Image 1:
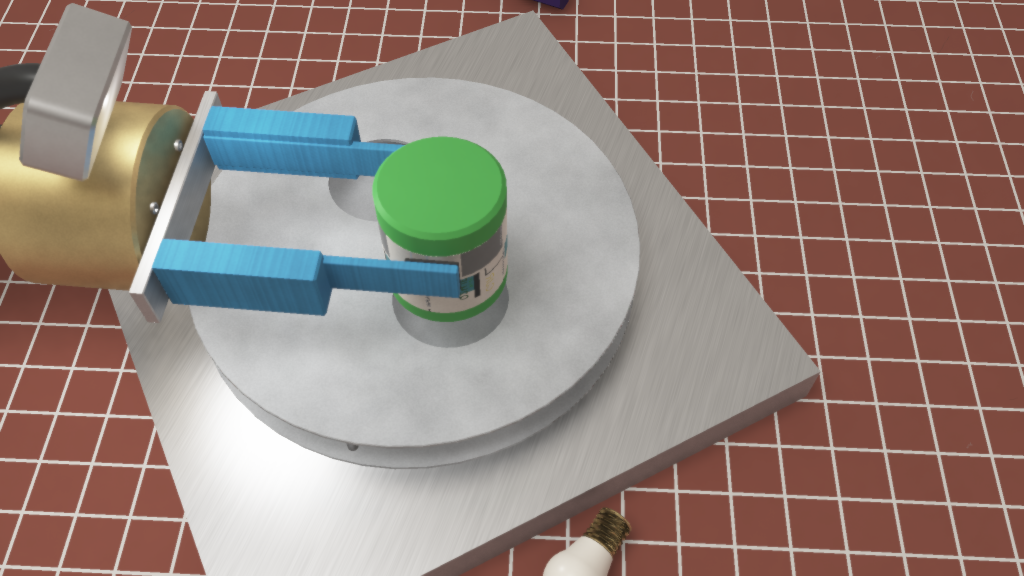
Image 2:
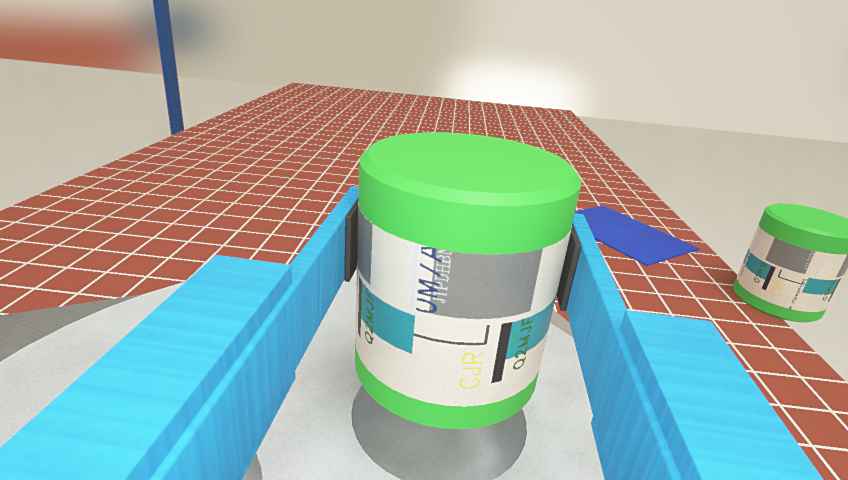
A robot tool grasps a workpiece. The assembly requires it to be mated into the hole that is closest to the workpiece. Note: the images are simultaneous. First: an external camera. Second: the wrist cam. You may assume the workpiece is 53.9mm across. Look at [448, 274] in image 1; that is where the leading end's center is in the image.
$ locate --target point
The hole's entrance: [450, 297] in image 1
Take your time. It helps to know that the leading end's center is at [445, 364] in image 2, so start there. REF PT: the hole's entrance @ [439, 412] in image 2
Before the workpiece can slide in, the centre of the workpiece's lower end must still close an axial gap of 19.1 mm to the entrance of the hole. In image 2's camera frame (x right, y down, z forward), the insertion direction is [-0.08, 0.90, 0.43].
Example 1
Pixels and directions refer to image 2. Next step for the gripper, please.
It's lined up and straight, so push it straight in.
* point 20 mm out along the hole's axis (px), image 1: [448, 273]
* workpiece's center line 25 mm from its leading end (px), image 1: [445, 241]
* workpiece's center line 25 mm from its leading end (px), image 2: [453, 293]
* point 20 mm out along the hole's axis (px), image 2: [445, 362]
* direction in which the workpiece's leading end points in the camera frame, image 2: [-0.08, 0.90, 0.43]
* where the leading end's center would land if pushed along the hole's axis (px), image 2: [439, 412]
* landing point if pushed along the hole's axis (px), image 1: [450, 297]
